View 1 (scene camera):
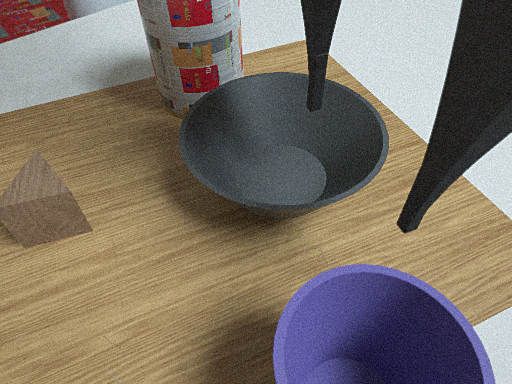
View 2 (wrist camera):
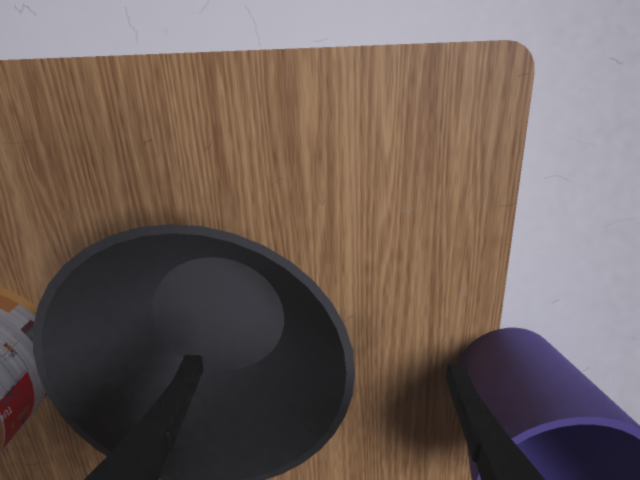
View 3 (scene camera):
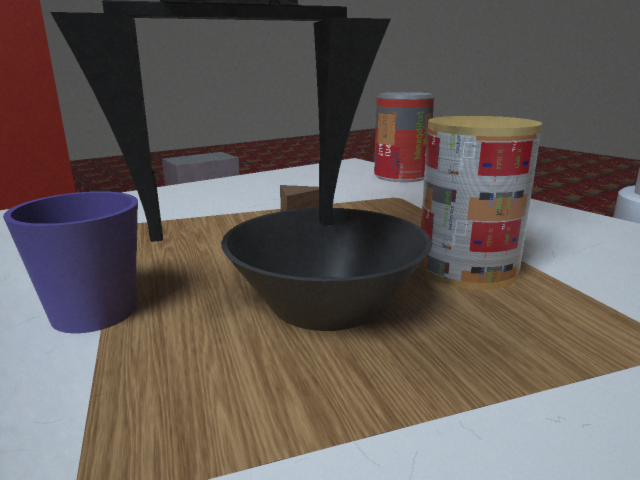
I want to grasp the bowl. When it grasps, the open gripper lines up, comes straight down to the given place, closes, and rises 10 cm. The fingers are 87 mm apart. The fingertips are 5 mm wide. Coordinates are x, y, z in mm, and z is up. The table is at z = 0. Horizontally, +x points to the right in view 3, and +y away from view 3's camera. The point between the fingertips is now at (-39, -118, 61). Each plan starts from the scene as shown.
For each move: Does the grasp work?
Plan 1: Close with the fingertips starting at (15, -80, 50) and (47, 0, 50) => No.
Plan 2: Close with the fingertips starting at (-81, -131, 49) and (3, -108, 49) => No.
